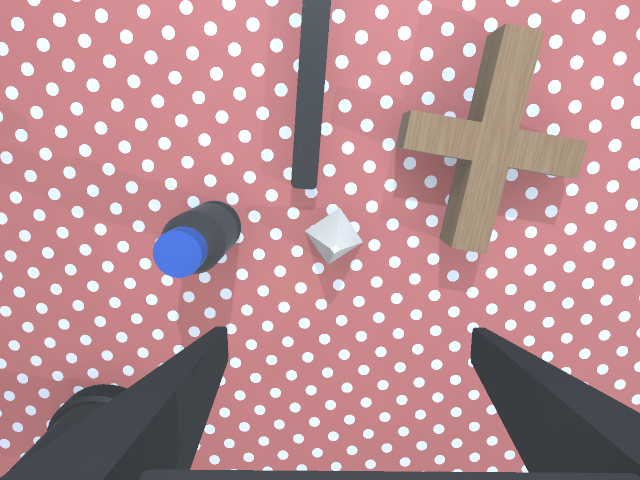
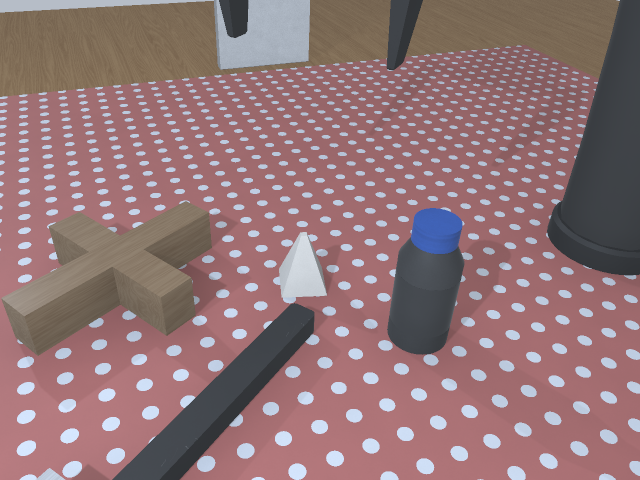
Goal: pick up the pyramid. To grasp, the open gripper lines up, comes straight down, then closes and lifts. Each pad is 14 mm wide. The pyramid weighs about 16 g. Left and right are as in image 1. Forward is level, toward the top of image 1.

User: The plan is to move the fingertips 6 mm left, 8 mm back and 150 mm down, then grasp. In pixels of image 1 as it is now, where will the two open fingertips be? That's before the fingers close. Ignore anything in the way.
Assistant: (263, 263) and (396, 263)

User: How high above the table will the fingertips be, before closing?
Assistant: 16 mm

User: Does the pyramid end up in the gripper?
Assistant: No.

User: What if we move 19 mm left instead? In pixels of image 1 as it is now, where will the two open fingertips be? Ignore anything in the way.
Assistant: (182, 342) and (425, 343)

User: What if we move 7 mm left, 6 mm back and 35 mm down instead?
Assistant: (230, 322) and (432, 323)

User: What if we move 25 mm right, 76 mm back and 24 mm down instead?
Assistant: (295, 463) and (494, 465)

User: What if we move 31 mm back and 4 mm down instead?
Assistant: (232, 405) and (463, 406)

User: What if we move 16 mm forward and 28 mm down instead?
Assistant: (239, 283) and (453, 283)

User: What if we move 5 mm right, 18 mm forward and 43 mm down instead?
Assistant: (254, 270) and (455, 270)

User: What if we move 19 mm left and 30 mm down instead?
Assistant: (202, 314) and (411, 315)
